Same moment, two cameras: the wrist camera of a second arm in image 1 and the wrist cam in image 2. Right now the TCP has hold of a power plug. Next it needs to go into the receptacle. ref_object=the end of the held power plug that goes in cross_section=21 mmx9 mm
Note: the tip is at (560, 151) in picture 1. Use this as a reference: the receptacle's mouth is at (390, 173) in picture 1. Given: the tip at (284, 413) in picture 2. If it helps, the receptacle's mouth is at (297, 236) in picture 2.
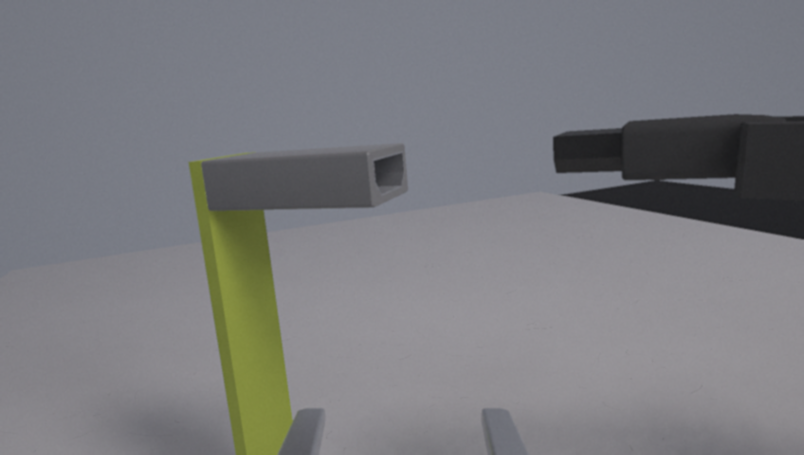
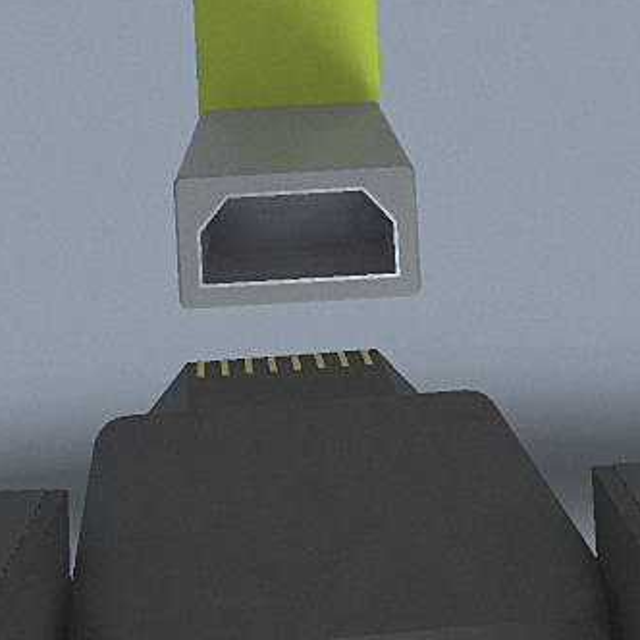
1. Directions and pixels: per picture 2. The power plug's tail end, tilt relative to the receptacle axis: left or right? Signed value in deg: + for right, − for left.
4
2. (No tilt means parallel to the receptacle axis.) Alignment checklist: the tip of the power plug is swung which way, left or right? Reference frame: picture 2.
left
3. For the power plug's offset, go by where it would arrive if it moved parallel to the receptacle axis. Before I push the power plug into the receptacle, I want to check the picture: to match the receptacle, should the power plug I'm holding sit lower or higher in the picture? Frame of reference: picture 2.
higher
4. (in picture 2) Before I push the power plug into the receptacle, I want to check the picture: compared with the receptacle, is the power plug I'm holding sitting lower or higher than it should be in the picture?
lower
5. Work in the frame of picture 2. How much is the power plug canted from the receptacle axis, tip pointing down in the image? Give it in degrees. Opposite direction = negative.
0
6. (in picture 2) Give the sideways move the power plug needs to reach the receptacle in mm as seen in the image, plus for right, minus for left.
+1.7 mm
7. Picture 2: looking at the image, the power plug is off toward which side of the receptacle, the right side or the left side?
the left side
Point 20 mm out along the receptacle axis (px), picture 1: (460, 170)
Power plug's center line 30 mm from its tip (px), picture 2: (324, 600)
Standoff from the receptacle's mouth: 45.5 mm
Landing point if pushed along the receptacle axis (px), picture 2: (282, 266)
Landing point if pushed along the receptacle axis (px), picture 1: (391, 160)
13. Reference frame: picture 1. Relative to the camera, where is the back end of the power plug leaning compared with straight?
Toward the camera
